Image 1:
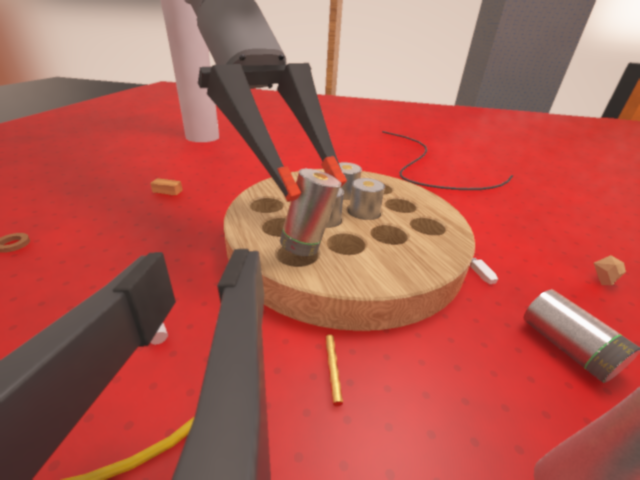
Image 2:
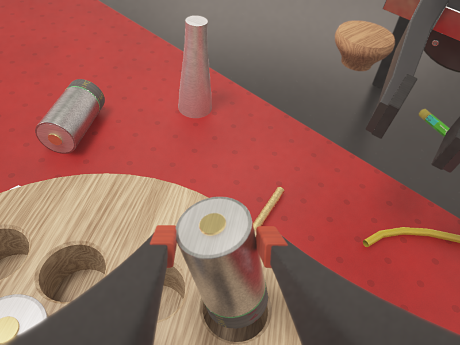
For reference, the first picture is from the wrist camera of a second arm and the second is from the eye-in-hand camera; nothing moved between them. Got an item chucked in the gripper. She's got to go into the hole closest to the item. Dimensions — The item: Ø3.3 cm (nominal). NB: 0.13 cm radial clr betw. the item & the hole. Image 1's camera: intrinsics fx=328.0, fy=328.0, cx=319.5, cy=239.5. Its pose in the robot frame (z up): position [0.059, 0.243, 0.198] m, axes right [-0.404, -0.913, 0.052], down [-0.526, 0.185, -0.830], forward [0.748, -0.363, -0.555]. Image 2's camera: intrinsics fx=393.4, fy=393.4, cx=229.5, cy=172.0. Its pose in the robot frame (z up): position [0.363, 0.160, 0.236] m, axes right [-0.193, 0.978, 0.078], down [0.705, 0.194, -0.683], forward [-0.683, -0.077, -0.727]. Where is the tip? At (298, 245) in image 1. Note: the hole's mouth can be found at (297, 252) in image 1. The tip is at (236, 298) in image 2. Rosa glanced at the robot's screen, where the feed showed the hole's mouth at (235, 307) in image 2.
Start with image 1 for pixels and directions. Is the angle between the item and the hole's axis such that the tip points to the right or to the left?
Left
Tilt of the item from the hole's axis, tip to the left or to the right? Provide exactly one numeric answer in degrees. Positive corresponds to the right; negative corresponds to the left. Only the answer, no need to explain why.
-14
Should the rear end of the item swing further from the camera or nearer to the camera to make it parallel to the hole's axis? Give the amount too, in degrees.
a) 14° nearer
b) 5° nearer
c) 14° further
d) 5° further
b
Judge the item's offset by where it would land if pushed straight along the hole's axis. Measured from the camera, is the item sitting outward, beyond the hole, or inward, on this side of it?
Inward
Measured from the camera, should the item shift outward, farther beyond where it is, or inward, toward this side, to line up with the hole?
Outward
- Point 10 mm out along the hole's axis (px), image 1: (298, 242)
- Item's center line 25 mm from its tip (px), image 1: (307, 219)
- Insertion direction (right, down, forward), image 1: [-0.05, 0.83, 0.56]
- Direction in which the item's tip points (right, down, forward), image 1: [-0.29, 0.84, 0.45]
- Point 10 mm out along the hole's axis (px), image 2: (237, 298)
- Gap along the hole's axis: 8.3 mm
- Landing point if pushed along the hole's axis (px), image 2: (235, 305)
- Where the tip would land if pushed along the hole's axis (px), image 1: (298, 253)
